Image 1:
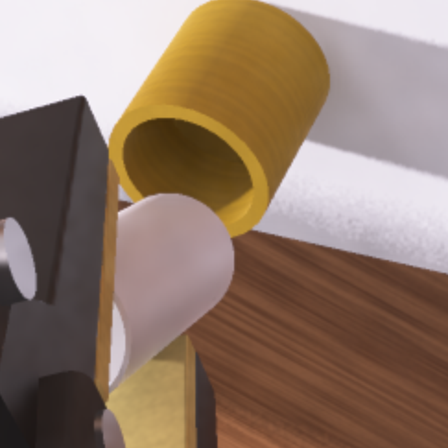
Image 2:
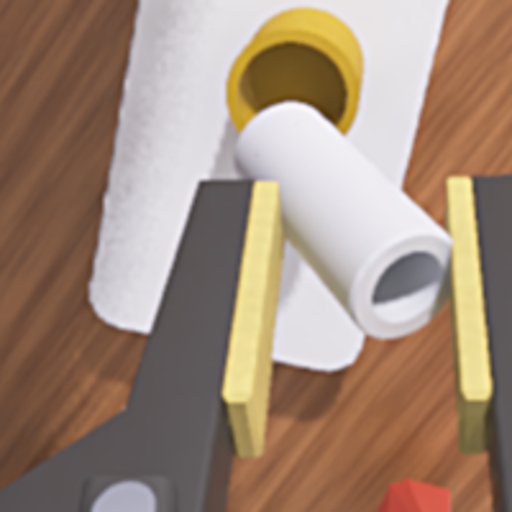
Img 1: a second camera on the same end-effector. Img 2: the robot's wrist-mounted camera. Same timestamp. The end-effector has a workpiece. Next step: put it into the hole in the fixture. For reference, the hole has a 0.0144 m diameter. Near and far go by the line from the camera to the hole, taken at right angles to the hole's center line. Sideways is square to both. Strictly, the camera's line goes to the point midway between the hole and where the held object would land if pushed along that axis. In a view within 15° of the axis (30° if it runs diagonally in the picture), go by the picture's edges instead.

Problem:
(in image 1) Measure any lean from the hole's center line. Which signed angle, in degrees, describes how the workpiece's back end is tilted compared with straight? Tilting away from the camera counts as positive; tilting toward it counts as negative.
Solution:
-31°
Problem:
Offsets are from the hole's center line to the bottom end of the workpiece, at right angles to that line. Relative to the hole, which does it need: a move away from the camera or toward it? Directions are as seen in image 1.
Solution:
away
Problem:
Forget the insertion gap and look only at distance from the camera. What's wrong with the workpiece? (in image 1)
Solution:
Too close to the camera.
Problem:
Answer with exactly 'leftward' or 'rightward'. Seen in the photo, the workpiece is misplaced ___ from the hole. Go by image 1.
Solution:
rightward
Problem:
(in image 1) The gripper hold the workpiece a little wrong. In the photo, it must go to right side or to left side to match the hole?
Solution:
Left side
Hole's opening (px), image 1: (187, 173)
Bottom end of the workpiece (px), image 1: (172, 256)
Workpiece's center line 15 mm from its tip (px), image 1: (118, 293)
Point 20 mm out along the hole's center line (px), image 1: (104, 311)
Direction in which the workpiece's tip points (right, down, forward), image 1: [0.30, -0.22, 0.93]
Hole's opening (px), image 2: (292, 95)
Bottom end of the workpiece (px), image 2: (282, 151)
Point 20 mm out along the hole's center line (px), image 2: (273, 139)
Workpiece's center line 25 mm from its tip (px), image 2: (385, 262)
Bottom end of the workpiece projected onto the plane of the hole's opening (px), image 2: (292, 123)
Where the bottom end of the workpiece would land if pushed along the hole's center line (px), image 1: (220, 175)
